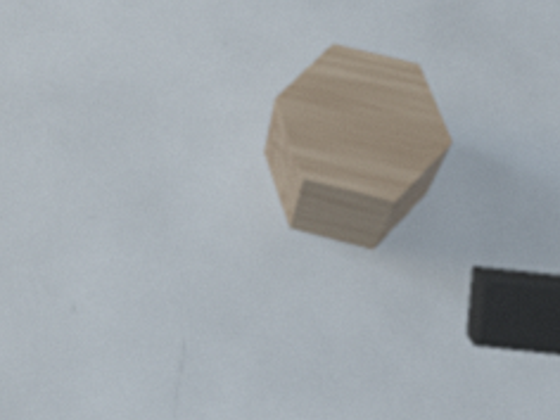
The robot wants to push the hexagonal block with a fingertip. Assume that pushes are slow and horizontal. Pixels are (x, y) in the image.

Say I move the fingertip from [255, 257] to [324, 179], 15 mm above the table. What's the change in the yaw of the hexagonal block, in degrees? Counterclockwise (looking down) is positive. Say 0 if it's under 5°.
0
